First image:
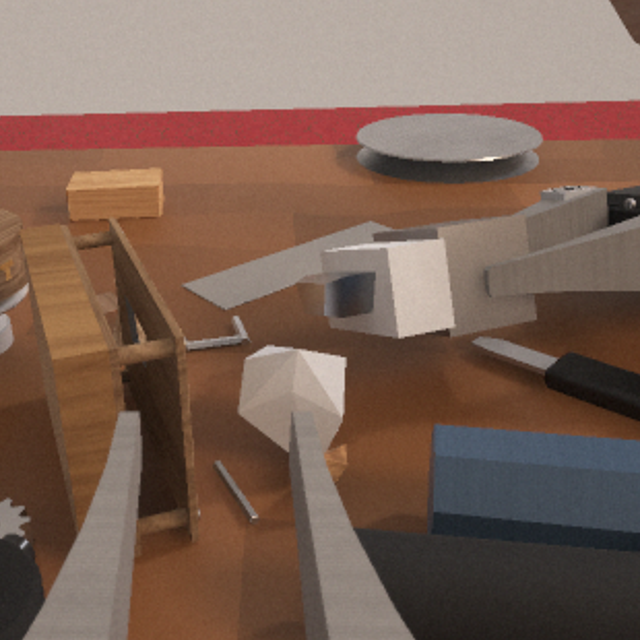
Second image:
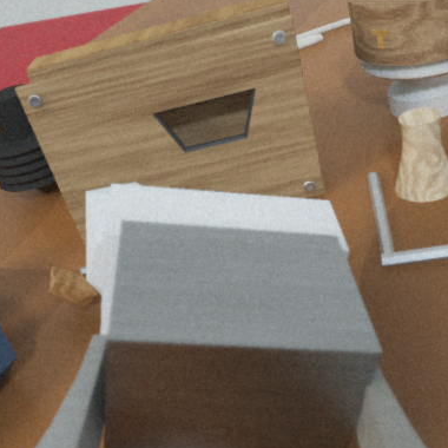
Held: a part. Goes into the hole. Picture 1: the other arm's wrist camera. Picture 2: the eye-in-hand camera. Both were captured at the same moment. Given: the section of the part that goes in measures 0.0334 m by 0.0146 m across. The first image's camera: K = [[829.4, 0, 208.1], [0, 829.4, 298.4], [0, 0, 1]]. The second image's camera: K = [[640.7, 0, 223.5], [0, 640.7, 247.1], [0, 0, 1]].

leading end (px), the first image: (312, 298)
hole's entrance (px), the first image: (143, 331)
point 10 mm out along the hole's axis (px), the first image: (172, 326)
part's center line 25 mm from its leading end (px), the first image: (374, 288)
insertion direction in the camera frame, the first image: [-0.96, 0.17, -0.23]
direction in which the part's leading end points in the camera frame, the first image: [-0.95, 0.16, -0.28]
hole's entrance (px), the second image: (209, 123)
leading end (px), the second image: (211, 208)
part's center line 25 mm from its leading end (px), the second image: (216, 261)
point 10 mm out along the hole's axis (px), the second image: (209, 135)
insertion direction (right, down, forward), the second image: [-0.02, -0.55, 0.83]
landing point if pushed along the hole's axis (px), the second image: (211, 122)
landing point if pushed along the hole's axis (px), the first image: (143, 329)

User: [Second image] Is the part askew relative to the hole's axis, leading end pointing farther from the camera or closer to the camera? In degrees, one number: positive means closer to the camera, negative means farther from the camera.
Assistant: +1.0

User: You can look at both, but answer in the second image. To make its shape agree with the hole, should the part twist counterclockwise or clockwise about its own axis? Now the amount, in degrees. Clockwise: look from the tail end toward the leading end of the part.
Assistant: 21.4° counterclockwise

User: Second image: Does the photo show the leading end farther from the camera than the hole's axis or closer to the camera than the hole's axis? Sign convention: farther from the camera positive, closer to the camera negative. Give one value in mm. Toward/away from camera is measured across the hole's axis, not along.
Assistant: -0.5
